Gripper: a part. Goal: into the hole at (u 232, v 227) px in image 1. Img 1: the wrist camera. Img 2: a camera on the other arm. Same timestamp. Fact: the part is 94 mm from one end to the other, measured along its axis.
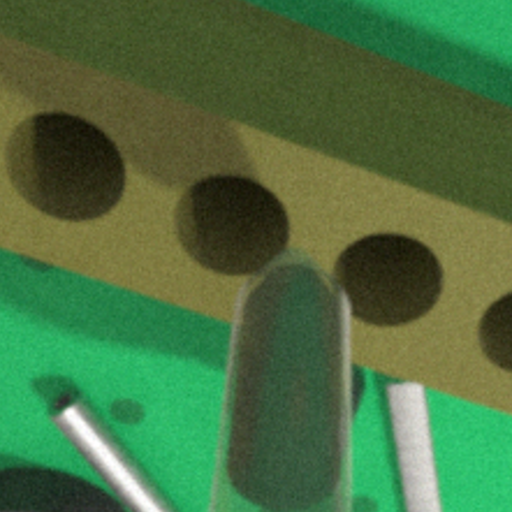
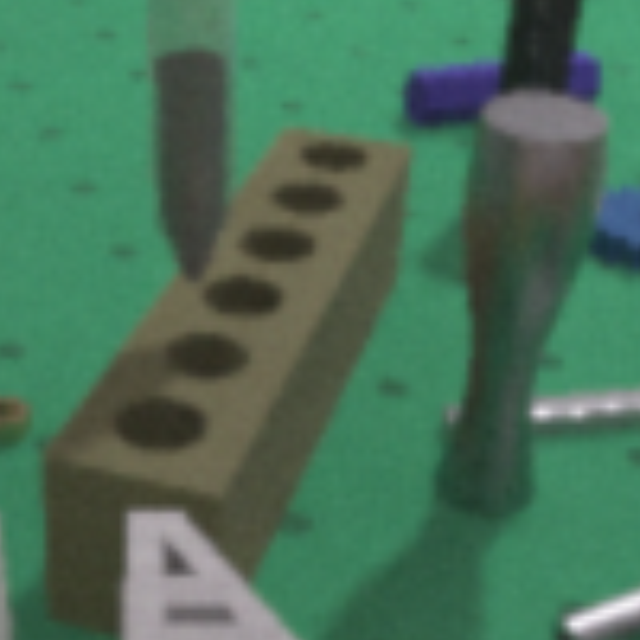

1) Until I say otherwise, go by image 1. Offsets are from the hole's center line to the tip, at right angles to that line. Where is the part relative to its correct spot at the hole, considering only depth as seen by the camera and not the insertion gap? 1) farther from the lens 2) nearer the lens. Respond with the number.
2
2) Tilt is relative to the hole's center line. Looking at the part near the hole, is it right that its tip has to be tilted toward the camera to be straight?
Yes
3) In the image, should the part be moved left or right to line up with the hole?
Left
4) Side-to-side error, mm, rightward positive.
11.5 mm
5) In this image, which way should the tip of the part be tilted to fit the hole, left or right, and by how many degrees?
Right, 2 degrees
